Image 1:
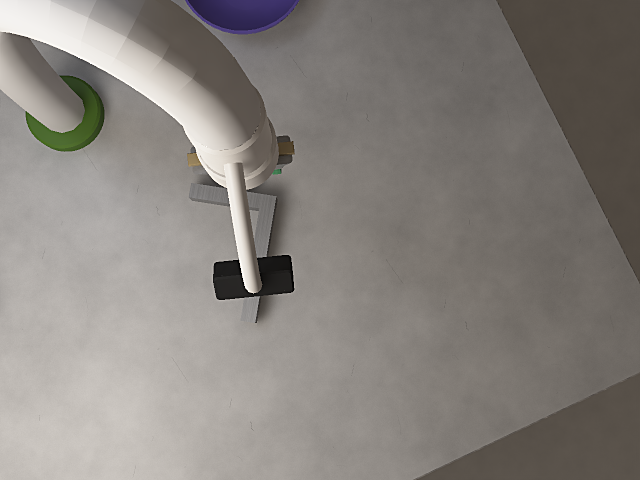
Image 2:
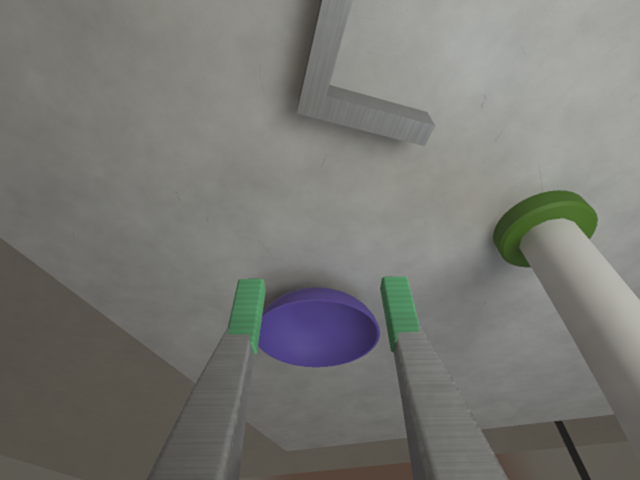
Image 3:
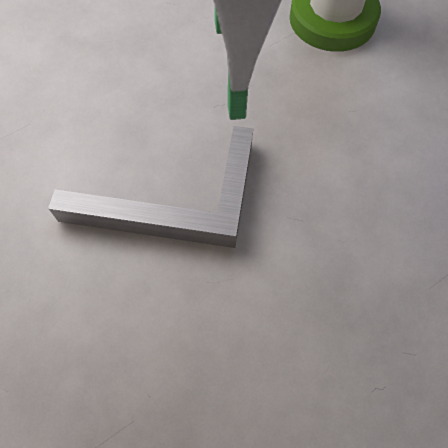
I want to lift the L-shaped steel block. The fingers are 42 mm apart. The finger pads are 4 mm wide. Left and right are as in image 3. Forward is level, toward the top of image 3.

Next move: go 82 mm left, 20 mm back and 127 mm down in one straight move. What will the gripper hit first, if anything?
Nothing
